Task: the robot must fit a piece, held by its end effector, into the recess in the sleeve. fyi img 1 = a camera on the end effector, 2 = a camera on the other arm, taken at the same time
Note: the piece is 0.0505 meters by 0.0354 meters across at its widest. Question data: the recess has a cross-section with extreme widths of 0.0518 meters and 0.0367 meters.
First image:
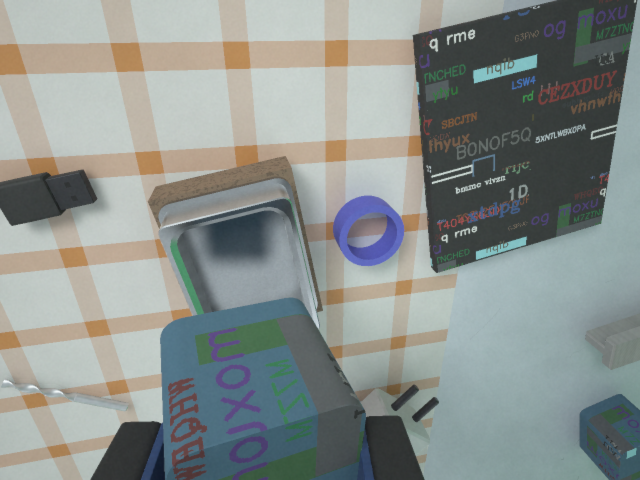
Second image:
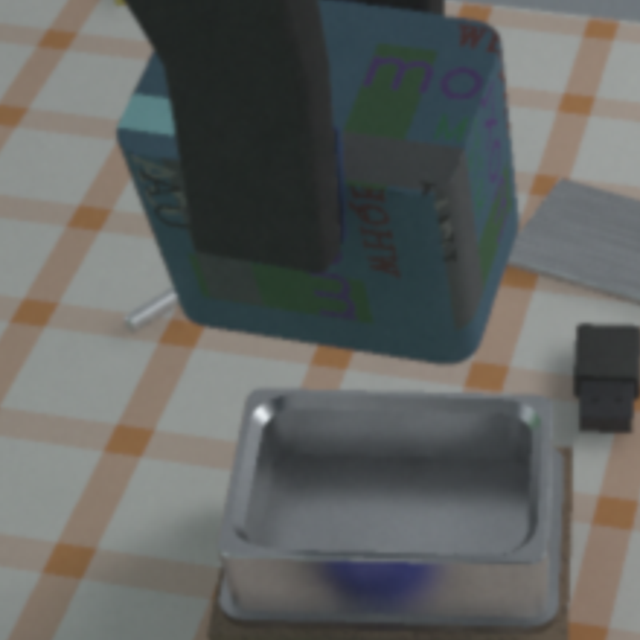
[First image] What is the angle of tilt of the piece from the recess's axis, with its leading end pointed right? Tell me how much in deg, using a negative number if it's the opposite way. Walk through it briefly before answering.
Leading end at (241,383)
20 mm back along its center line: (259,448)
If it were straight, that would be at (244,451)
The difference has a component of 14.7 px right
At about 4.57 px/mm, that's 14.7 / 4.57 = 3.2 mm
Its tail end leans asin(3.2 / 20) = 9° that way, so its leading end points left
Answer: -9
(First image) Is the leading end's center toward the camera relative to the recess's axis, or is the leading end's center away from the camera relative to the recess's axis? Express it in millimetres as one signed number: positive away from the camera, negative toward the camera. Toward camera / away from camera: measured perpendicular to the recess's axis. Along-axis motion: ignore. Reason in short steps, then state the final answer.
The first image: leading end at (241,383), recess at (247,285)
The second image: leading end at (352,263), recess at (390,471)
Let g be the gap along the axis, d the offset away from the first image's camera, and s the offset to the right in the first image
s ≈ -3.6 mm
In the first image it looks 25.7 mm out along the axis: 0.54 g + 0.84 d + 0.02 s = 25.7
In the second image it looks -2.2 mm across the axis (right is positive): -0.93 d - 0.38 s = -2.2
Solving: g = 41.8 mm, d = 3.8 mm
Answer: +3.8
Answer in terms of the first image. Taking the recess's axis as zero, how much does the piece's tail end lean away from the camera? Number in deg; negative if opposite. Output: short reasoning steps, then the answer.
Leading end at (241,383)
20 mm back along its center line: (259,448)
If it were straight, that would be at (244,451)
The difference has a component of 0.9 px away from the camera
At about 2.95 px/mm, that's 0.9 / 2.95 = 0.3 mm
Its tail end leans asin(0.3 / 20) = 1° that way, so its leading end points toward the camera
Answer: +1
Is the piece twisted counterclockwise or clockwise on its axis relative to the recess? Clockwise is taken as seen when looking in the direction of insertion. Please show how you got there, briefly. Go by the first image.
Across its leading end, its midline runs from (171,401) to (304,367)
Matched to the recess, that would run from (175,411) to (303,357)
So it's rolled about 12° clockwise
Answer: clockwise
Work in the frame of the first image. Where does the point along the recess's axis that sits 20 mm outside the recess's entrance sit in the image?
(250,320)
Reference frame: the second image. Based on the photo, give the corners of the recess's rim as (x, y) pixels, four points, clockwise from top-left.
(264,400), (533,406), (526,547), (237,540)
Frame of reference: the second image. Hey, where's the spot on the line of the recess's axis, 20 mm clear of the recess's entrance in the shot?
(380,386)
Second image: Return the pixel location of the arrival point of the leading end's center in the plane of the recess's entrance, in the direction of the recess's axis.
(376,454)
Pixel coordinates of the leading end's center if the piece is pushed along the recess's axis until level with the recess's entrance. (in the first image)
(238,295)
